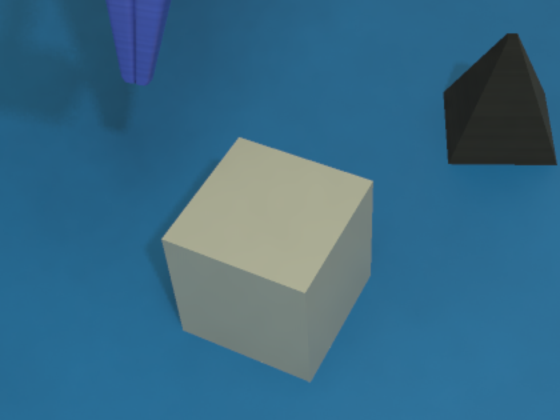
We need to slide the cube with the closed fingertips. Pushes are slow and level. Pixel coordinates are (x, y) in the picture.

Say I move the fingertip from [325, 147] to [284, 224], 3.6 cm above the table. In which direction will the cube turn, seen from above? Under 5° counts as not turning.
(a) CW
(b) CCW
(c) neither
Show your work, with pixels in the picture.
In the picture, it goes mostly down.
The center of mass is at [274, 258]. Projected to the push's height, it's at [273, 244].
The push's line passes through the center of mass.
Pushing down, through the center of mass, slides it with almost no turn.
Answer: c
